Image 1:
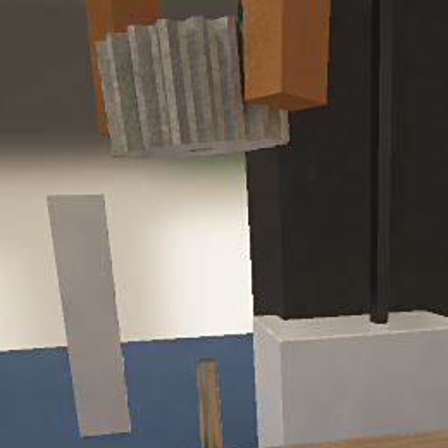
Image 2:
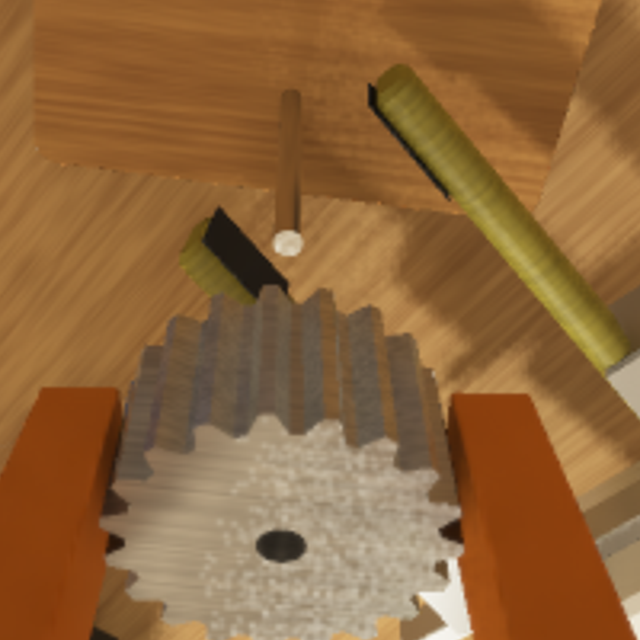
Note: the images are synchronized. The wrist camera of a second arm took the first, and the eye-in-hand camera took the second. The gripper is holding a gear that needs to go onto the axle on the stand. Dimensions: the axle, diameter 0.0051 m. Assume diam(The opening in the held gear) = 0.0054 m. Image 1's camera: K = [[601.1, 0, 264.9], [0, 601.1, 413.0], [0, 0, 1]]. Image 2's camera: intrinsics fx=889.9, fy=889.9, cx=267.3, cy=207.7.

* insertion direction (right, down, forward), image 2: [0.03, -0.47, 0.88]
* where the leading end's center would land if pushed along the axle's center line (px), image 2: (287, 225)
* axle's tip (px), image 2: (288, 243)
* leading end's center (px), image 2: (283, 407)
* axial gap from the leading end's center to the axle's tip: 46.3 mm
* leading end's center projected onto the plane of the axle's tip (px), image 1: (216, 357)
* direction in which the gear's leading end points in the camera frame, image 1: [0.09, 0.94, 0.34]
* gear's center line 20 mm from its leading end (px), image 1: (189, 45)
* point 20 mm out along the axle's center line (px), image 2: (286, 310)
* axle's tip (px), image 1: (205, 360)
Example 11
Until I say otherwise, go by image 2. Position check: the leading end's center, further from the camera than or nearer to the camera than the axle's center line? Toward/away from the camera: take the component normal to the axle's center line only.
nearer
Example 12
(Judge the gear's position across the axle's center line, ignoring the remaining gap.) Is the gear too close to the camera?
Yes.
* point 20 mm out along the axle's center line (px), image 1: (199, 274)
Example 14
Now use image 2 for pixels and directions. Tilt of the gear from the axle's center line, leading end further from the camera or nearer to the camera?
nearer
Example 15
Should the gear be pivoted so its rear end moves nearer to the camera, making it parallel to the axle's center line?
yes
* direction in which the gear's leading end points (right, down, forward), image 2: [0.03, -0.53, 0.85]
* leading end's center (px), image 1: (201, 149)
